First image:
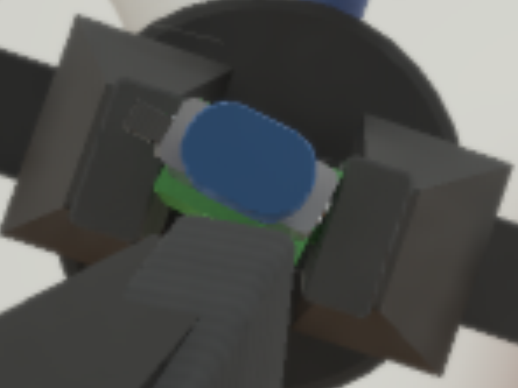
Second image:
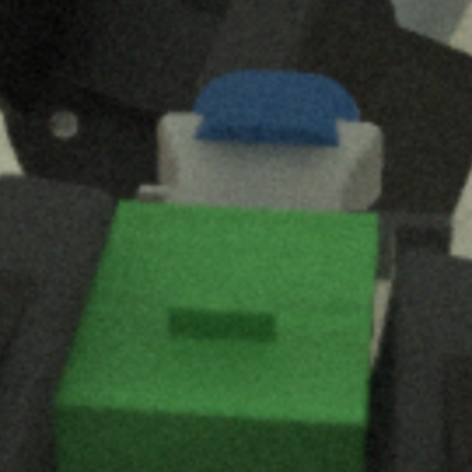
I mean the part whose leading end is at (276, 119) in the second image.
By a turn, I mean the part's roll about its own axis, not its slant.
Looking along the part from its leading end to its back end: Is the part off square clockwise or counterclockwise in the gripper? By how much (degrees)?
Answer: clockwise, 9 degrees
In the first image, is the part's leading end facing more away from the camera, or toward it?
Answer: toward
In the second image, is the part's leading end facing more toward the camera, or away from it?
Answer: away
